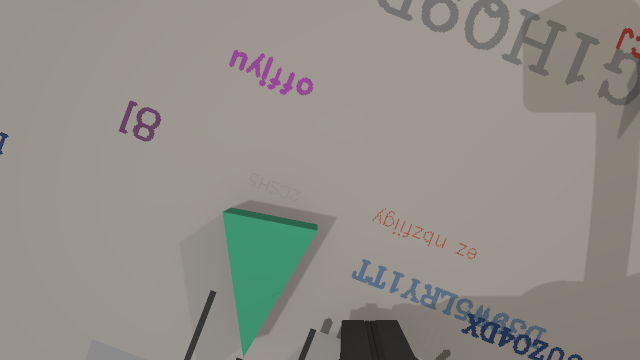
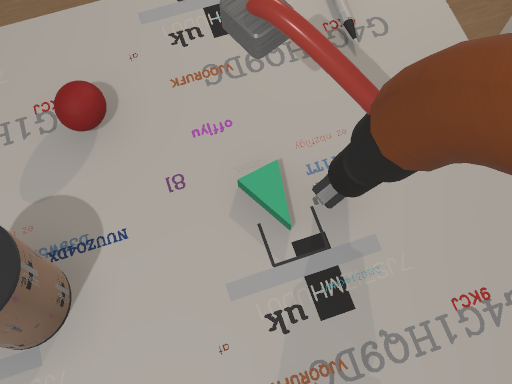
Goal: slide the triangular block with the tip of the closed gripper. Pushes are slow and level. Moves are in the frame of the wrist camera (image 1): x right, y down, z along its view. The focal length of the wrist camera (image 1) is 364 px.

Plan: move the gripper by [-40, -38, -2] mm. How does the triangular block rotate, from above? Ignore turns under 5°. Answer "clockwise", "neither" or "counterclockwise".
counterclockwise

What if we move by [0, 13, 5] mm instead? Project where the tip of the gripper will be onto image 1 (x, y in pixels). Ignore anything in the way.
[367, 359]
